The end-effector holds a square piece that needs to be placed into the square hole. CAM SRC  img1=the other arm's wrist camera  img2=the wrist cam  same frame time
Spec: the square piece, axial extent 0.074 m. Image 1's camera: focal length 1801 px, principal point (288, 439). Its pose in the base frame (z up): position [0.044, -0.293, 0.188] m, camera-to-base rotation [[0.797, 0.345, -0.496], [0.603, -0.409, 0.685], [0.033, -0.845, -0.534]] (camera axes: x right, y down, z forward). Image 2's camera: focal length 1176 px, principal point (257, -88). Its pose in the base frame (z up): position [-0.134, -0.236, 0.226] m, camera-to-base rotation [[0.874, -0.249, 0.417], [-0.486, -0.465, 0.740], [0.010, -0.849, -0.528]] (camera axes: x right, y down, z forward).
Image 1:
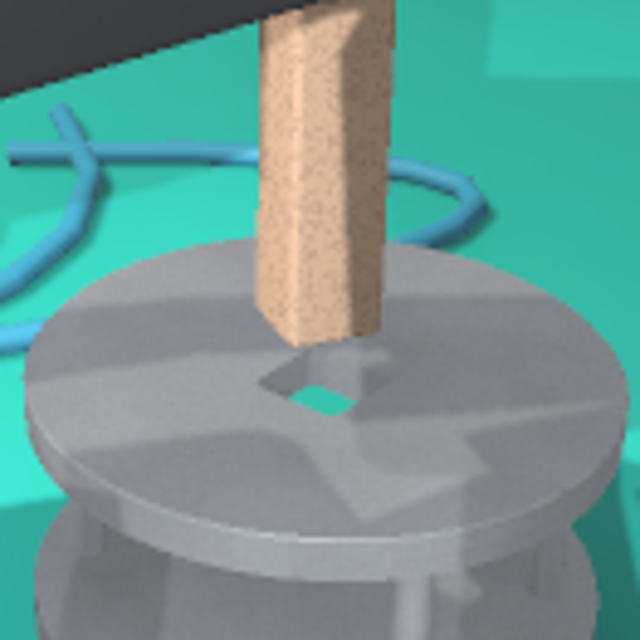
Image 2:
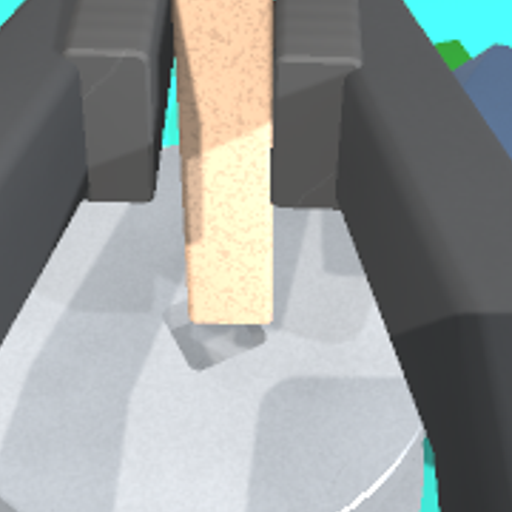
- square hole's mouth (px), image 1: (323, 381)
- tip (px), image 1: (318, 320)
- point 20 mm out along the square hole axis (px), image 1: (329, 247)
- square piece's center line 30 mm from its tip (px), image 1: (324, 102)
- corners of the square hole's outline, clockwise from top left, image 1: (251, 383), (314, 345), (394, 379), (332, 418)
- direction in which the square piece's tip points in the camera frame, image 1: [-0.02, 0.85, 0.53]
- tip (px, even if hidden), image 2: (231, 292)
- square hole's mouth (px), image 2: (213, 325)
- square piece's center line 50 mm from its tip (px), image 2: (226, 45)
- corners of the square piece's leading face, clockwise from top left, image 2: (197, 262), (269, 263), (268, 323), (192, 322)
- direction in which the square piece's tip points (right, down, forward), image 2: [0.00, 0.84, 0.54]
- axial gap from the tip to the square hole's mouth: 11.4 mm
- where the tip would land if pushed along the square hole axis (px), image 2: (232, 339)
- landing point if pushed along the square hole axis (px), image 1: (314, 395)
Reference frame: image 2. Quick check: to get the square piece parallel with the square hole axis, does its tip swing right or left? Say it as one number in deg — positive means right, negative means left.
-1
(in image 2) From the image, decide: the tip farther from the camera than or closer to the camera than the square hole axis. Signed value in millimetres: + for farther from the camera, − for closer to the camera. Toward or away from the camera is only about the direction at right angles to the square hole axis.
-2.8
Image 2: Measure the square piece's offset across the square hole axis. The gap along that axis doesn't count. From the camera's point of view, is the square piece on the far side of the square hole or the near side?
The near side
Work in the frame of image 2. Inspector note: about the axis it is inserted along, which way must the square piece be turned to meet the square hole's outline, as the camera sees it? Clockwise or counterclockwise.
counterclockwise
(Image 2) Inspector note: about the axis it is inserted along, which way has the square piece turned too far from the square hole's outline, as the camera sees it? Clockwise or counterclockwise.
clockwise
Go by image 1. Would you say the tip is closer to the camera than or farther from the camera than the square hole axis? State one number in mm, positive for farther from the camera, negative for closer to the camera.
-3.9
